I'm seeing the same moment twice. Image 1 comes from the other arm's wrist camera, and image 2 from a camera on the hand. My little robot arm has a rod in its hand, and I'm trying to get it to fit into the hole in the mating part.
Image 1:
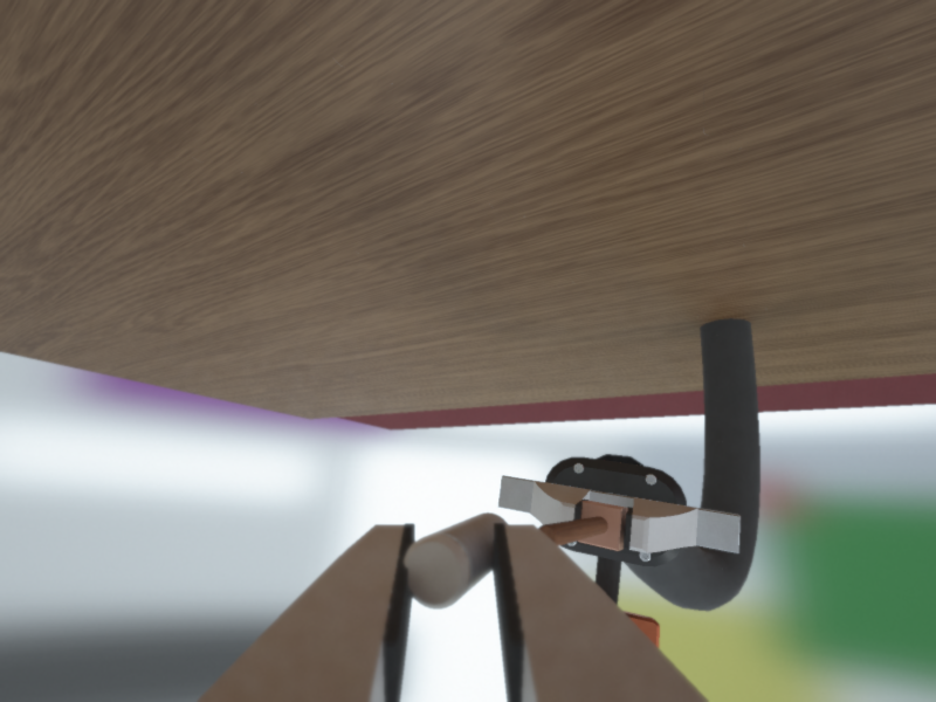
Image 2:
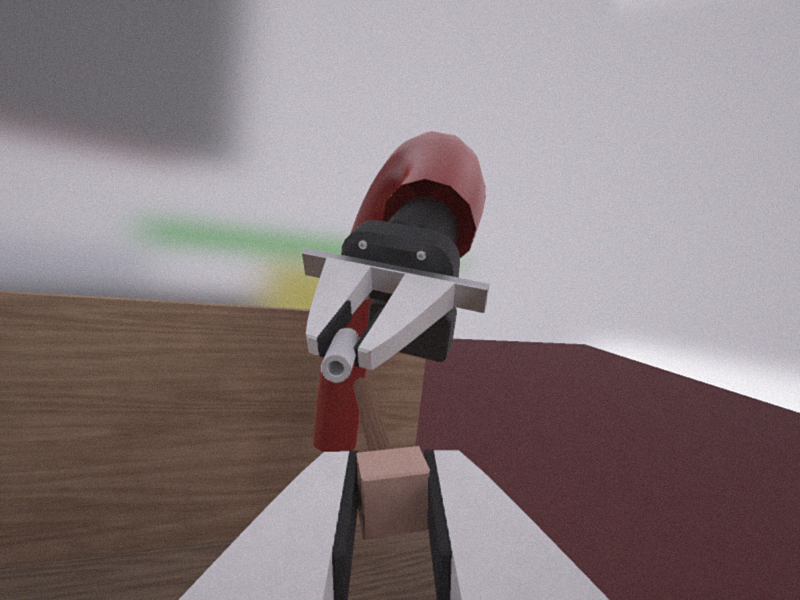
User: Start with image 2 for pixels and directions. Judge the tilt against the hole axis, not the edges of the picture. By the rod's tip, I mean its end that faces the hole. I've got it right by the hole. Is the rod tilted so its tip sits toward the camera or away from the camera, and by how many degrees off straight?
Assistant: Tip away from the camera, 5°
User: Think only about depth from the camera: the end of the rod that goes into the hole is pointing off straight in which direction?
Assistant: Away from the camera
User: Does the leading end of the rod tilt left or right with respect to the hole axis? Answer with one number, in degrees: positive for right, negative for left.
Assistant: -10
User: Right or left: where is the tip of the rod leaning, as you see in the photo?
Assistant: left
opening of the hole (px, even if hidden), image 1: [489, 538]
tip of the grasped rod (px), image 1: [545, 536]
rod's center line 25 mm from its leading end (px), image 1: [573, 530]
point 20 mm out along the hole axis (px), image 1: [507, 526]
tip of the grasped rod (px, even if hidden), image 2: [361, 385]
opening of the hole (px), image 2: [335, 368]
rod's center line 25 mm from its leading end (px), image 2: [370, 415]
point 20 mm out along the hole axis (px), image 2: [327, 390]
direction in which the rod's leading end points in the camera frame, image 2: [-0.20, -0.18, 0.96]
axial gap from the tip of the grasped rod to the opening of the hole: 15 mm
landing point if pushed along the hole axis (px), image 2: [364, 369]
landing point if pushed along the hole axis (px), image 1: [536, 546]
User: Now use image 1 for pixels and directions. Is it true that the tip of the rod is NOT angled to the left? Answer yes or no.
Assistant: no
